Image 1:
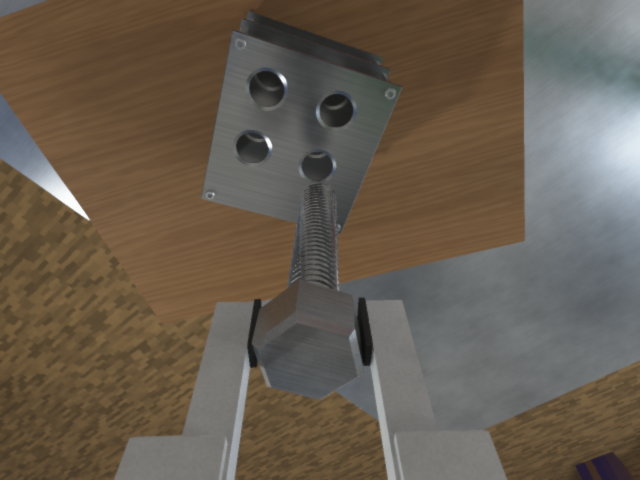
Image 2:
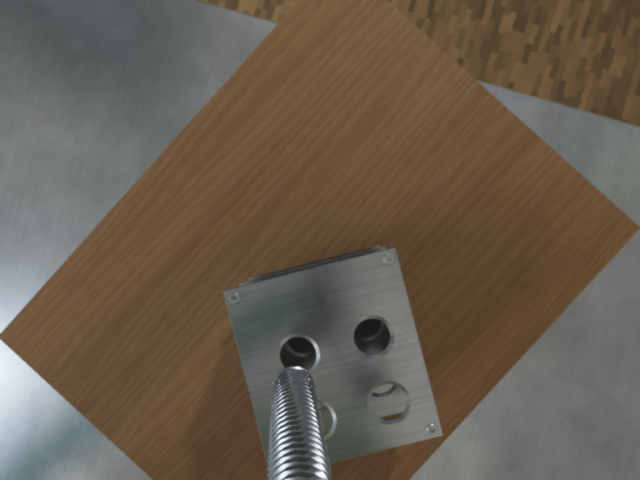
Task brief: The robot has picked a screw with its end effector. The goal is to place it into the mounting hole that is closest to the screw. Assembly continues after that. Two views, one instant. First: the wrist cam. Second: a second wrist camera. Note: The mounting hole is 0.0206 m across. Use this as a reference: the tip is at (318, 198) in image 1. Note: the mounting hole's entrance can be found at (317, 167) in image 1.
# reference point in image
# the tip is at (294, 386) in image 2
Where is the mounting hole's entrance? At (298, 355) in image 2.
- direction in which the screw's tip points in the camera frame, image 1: [0.02, -0.48, 0.88]
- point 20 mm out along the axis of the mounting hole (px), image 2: (295, 366)
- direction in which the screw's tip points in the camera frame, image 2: [-0.08, -0.07, 0.99]
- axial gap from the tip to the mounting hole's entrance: 45 mm
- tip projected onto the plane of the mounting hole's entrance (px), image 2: (300, 358)
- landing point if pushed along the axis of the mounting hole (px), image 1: (317, 163)

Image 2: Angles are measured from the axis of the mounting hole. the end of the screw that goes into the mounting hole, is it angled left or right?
left

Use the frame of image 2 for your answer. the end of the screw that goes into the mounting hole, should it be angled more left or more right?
right

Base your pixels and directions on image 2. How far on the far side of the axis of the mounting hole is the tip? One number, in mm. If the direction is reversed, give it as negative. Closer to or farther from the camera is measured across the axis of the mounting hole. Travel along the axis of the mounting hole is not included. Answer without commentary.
+2

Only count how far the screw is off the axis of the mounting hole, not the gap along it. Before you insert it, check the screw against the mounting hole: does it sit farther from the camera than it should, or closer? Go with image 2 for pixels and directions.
Farther

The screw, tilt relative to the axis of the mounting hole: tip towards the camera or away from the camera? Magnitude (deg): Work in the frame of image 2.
towards, 3°
